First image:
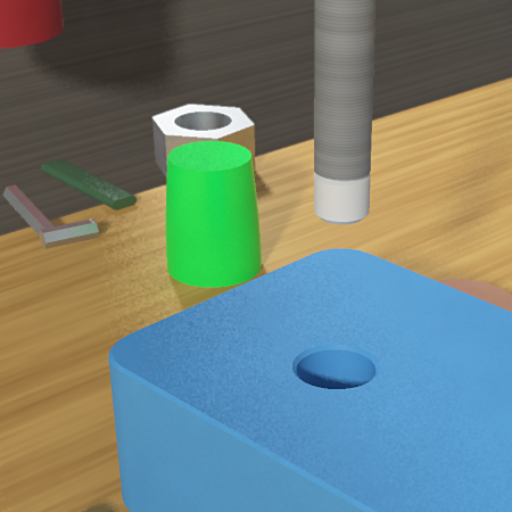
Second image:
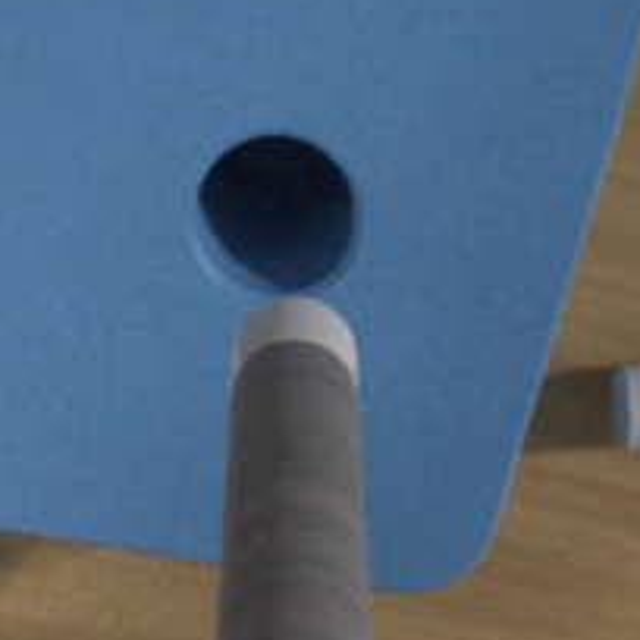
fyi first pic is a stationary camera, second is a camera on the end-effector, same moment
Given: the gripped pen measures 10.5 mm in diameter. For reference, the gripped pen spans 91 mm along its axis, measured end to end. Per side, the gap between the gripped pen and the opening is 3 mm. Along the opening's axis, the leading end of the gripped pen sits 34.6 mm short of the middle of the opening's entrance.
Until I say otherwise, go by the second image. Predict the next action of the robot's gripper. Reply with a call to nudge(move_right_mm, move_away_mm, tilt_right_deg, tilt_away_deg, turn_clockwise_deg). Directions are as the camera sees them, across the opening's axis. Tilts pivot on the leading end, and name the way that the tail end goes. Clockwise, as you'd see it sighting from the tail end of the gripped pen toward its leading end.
nudge(-1.9, 1.9, 0, 0, 0)
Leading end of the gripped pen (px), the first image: (341, 215)
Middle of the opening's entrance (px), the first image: (336, 366)
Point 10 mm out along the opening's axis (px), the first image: (336, 323)
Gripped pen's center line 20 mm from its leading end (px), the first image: (343, 112)
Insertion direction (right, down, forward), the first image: [-0.03, 0.85, 0.52]
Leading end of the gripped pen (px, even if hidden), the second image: (294, 351)
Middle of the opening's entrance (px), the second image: (275, 220)
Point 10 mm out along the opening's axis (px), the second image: (274, 259)
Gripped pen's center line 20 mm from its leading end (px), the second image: (293, 464)
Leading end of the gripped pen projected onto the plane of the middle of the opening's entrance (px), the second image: (293, 201)
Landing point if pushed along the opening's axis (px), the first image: (339, 372)
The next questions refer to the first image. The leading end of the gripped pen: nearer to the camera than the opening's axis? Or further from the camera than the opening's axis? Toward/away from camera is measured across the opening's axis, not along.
Nearer
